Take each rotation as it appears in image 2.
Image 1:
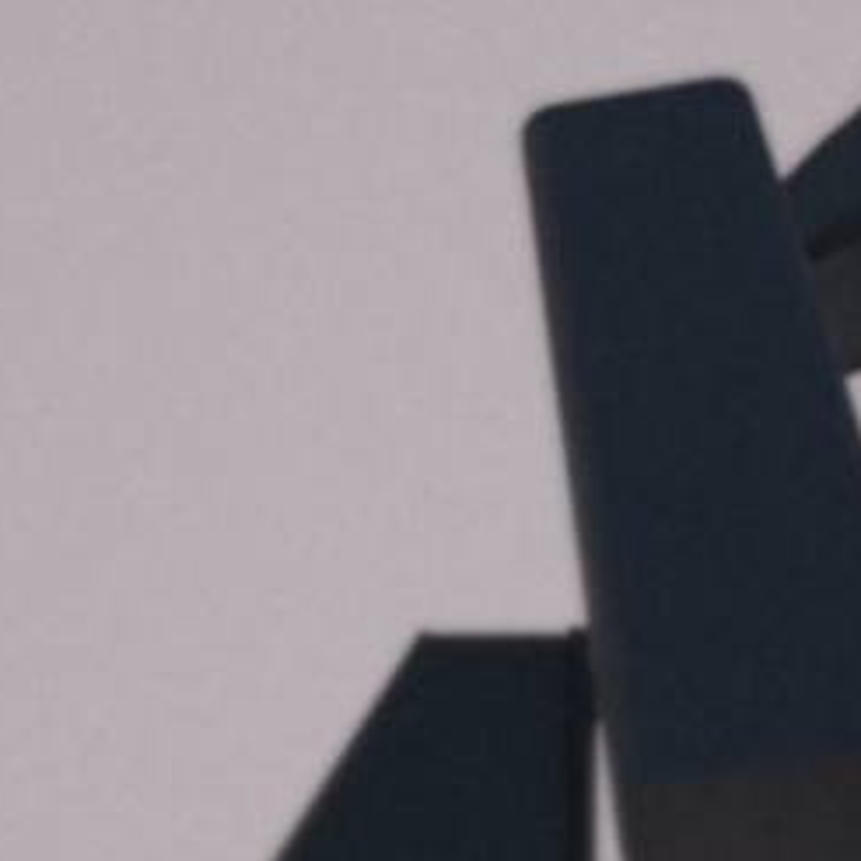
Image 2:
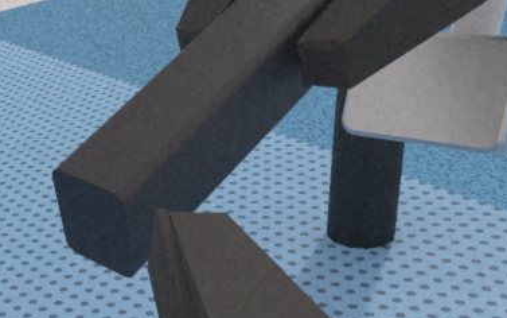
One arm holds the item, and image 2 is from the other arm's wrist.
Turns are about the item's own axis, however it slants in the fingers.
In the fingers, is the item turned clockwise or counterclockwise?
Clockwise
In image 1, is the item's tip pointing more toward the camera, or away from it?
Away
